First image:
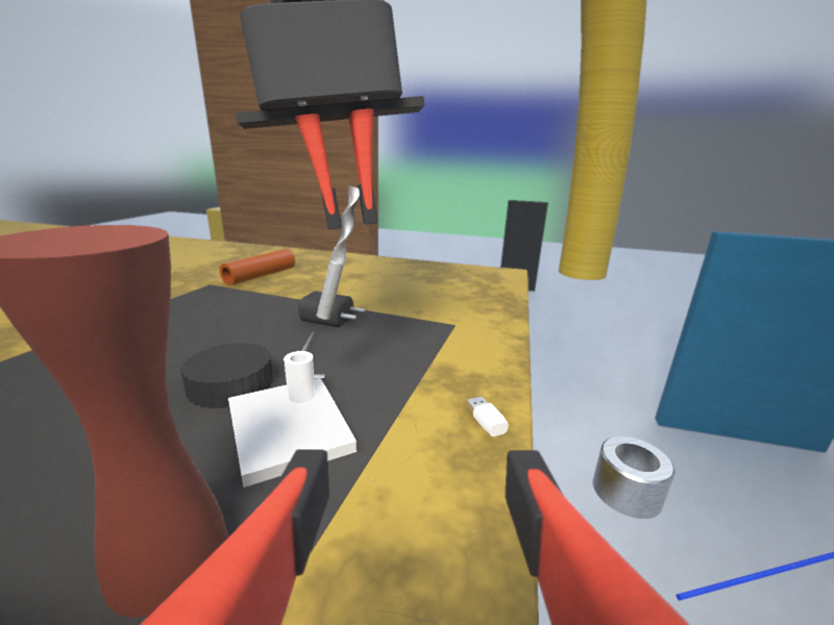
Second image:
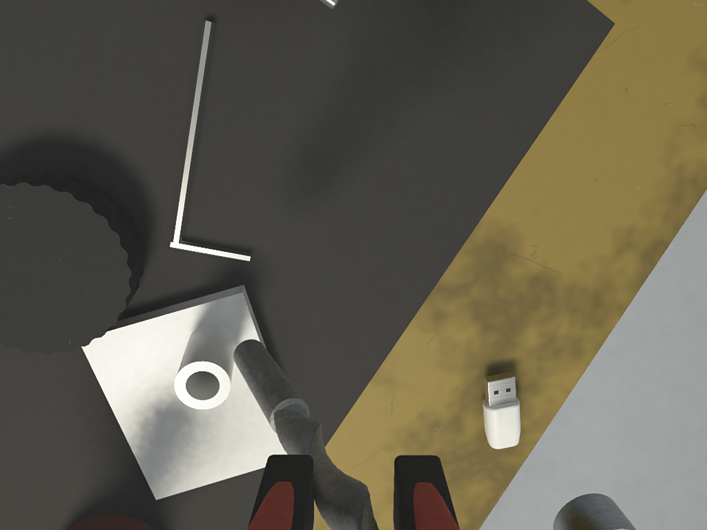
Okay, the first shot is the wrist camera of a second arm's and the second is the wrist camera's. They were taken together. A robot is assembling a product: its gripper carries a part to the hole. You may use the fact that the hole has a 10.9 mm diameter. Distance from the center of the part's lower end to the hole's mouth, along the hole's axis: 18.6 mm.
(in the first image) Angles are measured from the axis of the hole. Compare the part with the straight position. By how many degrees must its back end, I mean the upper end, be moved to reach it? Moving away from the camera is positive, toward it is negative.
-3.8°
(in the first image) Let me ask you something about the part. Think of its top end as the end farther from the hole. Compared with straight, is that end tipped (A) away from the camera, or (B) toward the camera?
A
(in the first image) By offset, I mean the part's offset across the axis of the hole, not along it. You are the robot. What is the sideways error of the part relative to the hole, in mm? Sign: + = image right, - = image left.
+18 mm
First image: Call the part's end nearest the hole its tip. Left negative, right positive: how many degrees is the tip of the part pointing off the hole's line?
-16.5°
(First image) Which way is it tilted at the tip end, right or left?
left
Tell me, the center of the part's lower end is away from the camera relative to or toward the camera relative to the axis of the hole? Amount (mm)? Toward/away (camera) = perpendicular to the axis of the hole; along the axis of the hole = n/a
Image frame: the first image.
Away, 20 mm
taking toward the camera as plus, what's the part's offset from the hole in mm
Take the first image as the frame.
-20 mm
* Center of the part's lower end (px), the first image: (322, 317)
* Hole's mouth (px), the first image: (298, 357)
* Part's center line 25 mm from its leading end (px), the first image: (331, 283)
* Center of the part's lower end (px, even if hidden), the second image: (248, 353)
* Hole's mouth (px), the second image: (202, 385)
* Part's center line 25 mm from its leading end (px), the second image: (272, 390)
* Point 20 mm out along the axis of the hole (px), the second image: (194, 421)
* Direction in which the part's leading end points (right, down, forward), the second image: [-0.40, -0.23, 0.89]
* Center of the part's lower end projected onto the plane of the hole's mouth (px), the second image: (251, 326)
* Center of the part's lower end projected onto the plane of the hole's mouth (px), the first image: (324, 342)
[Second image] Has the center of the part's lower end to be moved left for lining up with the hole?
Yes
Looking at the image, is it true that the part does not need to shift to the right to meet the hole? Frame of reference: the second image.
Yes
